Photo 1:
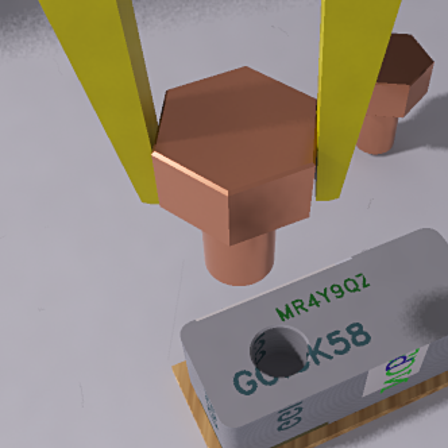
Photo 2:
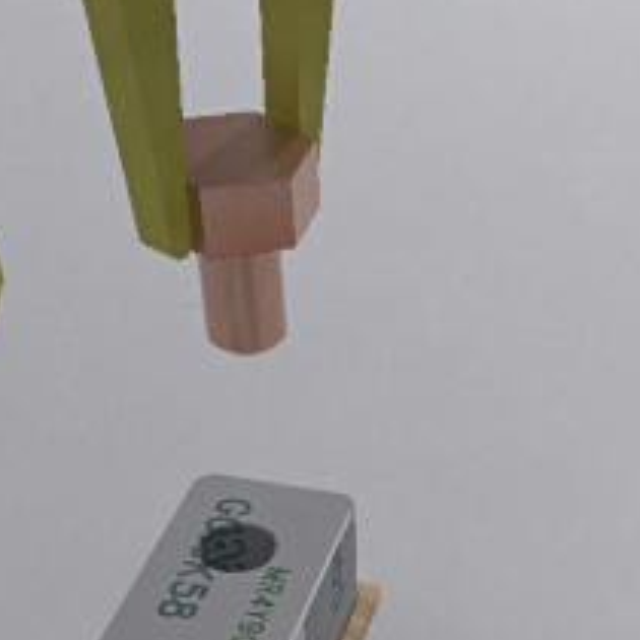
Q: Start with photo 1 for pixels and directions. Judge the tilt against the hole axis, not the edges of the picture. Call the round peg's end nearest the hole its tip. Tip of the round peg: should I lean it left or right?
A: Right.

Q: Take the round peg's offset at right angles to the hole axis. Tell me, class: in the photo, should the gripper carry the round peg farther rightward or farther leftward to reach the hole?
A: It should carry it farther rightward.

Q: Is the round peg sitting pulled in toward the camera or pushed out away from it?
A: Pulled in toward the camera, 1.7 mm.
